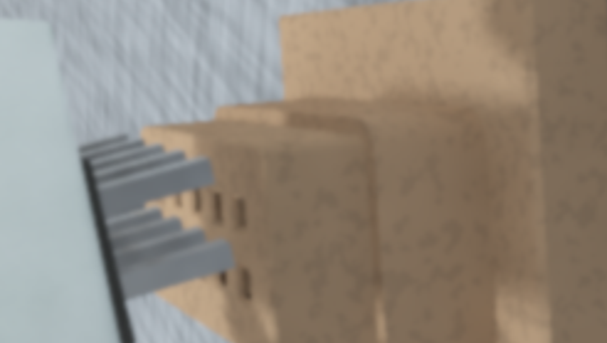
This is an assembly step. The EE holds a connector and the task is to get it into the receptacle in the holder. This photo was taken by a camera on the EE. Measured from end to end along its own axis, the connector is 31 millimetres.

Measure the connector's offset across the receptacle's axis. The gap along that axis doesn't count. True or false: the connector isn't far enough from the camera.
True
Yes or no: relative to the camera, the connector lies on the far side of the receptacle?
No
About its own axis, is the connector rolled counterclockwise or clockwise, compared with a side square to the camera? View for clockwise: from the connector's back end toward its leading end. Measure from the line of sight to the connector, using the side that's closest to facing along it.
clockwise
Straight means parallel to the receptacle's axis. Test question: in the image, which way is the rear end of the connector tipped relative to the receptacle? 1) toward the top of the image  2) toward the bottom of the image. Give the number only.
2
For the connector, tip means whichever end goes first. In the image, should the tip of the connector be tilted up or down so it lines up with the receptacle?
down
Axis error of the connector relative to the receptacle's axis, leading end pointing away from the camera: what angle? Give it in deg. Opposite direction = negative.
-3
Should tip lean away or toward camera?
away
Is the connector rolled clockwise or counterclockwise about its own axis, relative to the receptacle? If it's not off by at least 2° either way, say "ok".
ok
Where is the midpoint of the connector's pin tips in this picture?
[171, 191]
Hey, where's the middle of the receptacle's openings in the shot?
[197, 231]
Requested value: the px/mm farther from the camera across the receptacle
2.4
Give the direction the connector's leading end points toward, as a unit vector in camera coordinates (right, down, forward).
[0.94, -0.25, 0.22]
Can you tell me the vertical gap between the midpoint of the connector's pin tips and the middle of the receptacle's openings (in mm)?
10.2 mm
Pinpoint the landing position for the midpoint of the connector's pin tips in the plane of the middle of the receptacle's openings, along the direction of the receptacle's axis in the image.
[262, 181]
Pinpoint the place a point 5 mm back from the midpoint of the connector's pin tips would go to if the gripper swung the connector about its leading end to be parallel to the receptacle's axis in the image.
[126, 196]
